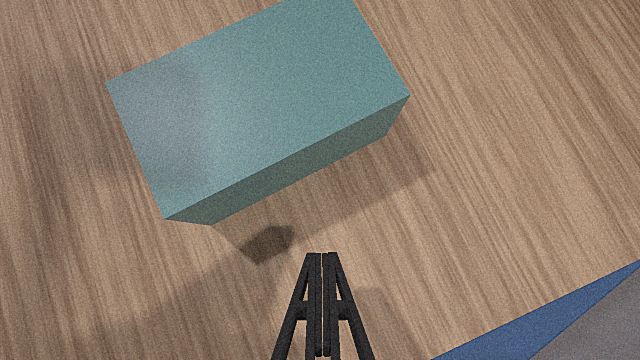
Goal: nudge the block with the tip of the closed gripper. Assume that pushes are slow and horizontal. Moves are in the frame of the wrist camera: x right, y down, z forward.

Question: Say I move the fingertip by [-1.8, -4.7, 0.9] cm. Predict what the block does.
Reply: It slides along with almost no turn.

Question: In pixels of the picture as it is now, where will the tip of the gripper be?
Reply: [274, 126]

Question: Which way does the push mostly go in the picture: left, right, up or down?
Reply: up

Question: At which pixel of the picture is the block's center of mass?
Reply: [267, 113]

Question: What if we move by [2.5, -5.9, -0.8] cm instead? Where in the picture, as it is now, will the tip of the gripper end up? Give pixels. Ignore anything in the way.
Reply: [398, 81]

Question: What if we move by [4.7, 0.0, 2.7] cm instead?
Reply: [430, 242]

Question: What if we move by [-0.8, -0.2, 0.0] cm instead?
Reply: [298, 251]

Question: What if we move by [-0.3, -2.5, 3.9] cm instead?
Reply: [314, 183]
